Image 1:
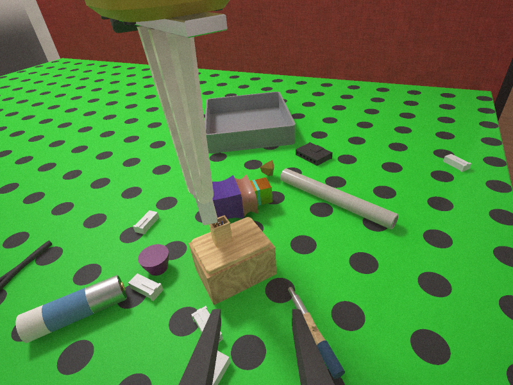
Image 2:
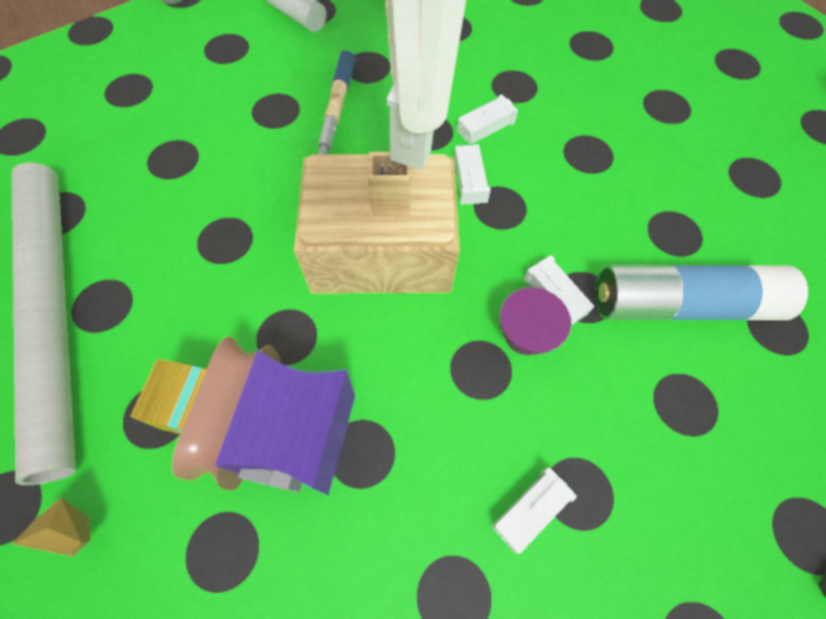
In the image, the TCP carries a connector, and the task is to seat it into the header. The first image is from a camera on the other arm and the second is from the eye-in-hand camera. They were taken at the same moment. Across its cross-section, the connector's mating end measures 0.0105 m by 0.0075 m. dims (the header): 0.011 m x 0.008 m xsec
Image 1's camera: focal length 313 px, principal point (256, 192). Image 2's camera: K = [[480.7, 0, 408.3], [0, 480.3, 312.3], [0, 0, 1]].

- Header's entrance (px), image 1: (219, 222)
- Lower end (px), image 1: (210, 221)
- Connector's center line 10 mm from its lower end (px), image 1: (207, 210)
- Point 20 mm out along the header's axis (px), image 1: (215, 201)
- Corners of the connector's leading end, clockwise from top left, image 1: (203, 219), (217, 217), (217, 222), (203, 225)
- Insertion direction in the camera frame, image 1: [0.07, 0.80, 0.60]
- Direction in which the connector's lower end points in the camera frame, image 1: [0.16, 0.85, 0.50]
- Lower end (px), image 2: (410, 155)
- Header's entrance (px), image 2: (389, 165)
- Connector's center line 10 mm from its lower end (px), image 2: (411, 135)
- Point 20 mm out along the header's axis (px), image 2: (388, 115)
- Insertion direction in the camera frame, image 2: [-0.01, 0.41, 0.91]
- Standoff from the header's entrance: 4.0 mm
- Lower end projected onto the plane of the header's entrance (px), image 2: (410, 164)
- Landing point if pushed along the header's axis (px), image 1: (211, 225)
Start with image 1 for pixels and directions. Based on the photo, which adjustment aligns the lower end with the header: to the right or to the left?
Right
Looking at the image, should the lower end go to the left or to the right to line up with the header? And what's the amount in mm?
Right, 6.2 mm
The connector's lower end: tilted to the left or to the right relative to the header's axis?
Right
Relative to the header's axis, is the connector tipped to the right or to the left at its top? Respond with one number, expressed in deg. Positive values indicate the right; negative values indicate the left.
-3.5
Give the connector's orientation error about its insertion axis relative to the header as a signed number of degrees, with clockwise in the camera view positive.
20.2°
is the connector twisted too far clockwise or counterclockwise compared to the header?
clockwise
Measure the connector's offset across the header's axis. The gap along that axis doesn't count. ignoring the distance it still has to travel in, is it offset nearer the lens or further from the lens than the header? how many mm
nearer the lens, 1.8 mm
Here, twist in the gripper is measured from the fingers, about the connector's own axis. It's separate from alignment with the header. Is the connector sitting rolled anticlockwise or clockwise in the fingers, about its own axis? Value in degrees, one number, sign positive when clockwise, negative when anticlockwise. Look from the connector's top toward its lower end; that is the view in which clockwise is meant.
28.8
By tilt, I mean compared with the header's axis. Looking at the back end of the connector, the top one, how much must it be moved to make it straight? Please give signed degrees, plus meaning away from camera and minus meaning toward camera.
-7.5°
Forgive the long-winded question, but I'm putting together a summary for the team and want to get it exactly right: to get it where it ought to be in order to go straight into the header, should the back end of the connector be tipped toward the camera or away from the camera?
Toward
